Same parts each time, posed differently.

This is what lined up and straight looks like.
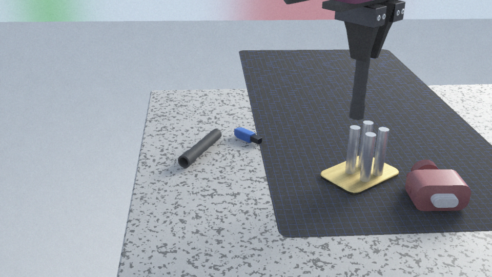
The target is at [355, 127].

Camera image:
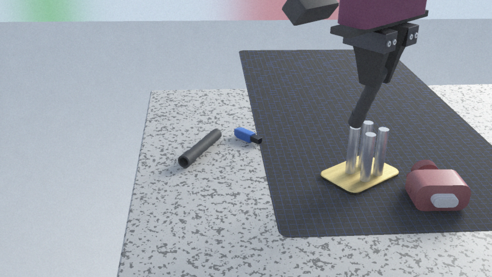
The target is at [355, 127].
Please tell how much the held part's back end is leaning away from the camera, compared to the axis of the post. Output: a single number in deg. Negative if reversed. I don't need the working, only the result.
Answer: -26
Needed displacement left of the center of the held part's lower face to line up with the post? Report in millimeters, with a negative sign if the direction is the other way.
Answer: -0.7
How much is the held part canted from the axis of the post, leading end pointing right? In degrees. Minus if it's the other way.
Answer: -13

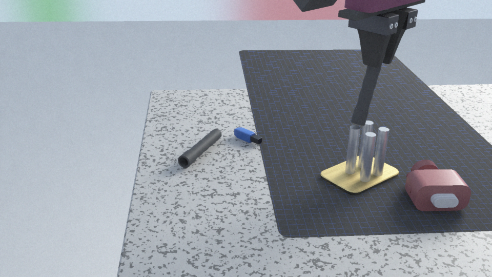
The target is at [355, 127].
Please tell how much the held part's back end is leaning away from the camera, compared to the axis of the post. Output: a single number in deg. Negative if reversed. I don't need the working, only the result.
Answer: +14
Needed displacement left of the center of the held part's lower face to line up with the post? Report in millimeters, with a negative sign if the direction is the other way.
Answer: +2.0
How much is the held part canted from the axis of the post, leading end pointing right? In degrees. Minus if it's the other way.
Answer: -9

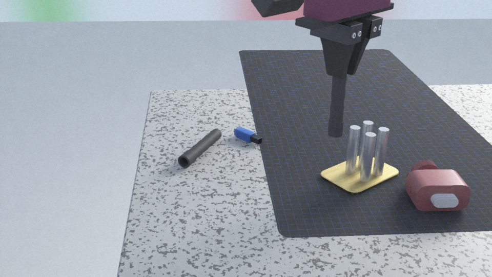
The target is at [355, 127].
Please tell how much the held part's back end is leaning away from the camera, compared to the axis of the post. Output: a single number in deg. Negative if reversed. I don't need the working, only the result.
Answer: +1
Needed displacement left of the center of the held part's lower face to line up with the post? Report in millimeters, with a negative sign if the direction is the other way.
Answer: -19.0
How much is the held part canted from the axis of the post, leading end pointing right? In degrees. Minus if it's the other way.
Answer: +1
